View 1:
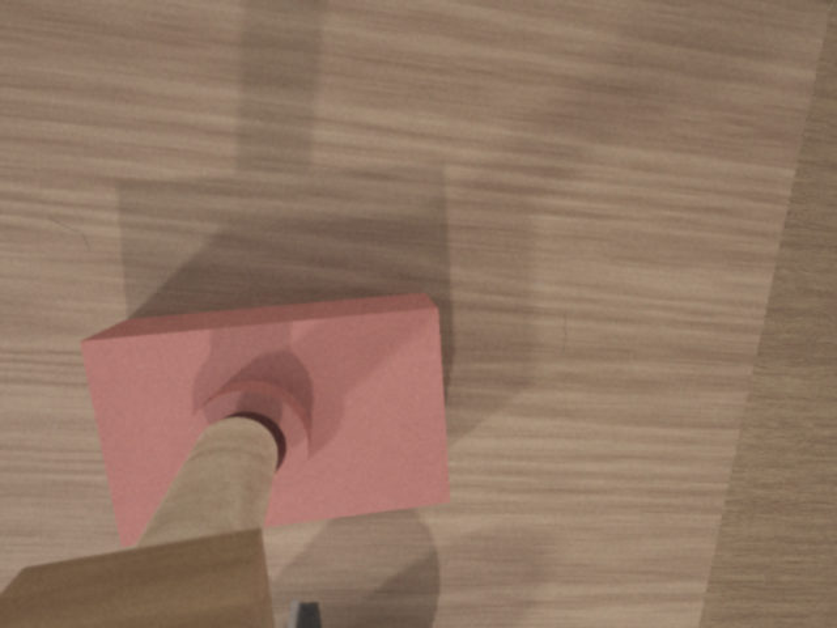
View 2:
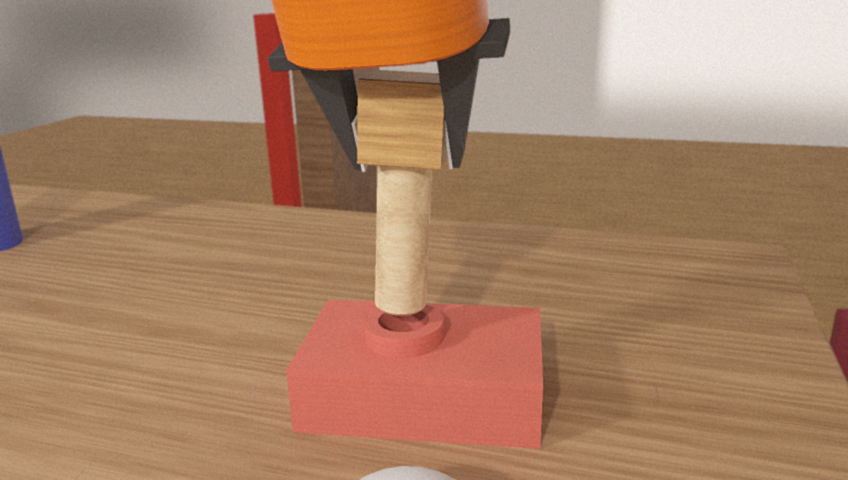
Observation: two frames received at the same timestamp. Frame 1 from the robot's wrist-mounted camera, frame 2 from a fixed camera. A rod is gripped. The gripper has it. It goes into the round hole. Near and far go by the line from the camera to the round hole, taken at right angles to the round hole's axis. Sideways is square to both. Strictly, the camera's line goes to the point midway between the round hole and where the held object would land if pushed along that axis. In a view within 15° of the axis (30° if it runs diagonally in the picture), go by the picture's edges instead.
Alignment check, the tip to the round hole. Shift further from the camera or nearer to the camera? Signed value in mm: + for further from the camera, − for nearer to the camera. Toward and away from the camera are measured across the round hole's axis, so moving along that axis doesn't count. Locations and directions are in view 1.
0.5
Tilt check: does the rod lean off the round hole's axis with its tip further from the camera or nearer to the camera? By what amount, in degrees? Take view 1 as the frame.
Further, 3°
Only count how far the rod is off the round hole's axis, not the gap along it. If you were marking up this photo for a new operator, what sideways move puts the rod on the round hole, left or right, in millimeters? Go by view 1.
Right, 2.0 mm
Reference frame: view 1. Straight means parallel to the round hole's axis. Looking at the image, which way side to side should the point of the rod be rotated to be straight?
Right
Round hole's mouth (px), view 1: [247, 448]
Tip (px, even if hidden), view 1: [236, 453]
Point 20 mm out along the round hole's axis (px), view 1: [231, 483]
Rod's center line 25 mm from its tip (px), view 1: [219, 498]
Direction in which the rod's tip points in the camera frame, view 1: [-0.18, -0.15, 0.97]
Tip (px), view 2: [400, 305]
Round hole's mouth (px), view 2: [403, 319]
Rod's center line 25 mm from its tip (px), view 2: [402, 254]
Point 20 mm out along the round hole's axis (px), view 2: [401, 279]
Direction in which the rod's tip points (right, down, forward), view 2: [-0.04, 0.94, 0.34]
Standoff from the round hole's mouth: 6.1 mm
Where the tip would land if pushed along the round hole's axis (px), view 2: [400, 318]
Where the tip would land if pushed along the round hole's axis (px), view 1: [241, 444]
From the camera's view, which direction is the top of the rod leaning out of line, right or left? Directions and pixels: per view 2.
Right
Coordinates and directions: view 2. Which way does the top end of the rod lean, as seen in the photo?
Right
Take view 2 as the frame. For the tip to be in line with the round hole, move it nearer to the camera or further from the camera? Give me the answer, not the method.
Nearer
